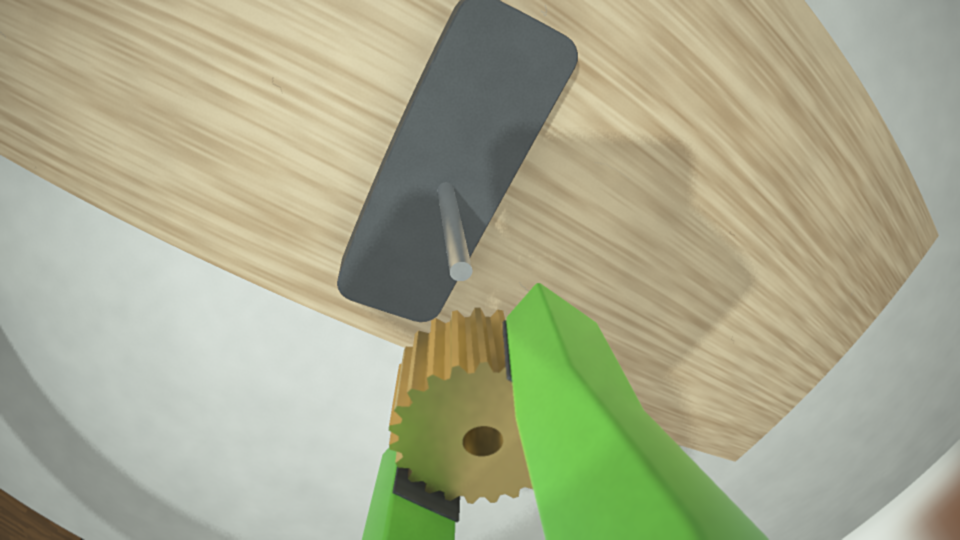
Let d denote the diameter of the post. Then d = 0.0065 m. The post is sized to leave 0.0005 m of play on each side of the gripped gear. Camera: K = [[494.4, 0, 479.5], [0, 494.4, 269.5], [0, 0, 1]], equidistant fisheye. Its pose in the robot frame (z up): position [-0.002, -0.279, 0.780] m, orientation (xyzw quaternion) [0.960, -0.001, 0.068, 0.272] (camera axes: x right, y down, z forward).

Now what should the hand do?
Swing the gripped gear's rear end 3° right and 11° to the far side, pivoting on its leading end. Shift the gripped gear 1 mm right and 1 mm to the near side. Then slide it straight on.

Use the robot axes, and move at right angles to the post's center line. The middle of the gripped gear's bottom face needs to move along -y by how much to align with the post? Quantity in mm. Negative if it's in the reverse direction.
-1

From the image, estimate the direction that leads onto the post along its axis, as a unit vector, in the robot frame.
[0.00, 0.00, -1.00]

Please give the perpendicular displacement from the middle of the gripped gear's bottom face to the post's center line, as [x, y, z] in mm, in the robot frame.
[0.8, 1.1, 0.0]

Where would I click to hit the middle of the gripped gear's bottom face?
(477, 378)

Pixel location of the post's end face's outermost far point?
(462, 280)

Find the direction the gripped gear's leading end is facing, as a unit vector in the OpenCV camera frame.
[-0.05, -0.36, 0.93]

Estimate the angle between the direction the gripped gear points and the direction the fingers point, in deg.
4

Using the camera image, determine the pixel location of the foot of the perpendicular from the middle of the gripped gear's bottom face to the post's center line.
(480, 375)

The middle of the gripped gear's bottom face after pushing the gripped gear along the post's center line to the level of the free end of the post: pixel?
(458, 274)

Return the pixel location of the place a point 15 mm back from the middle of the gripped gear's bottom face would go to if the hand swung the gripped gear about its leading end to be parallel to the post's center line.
(487, 431)
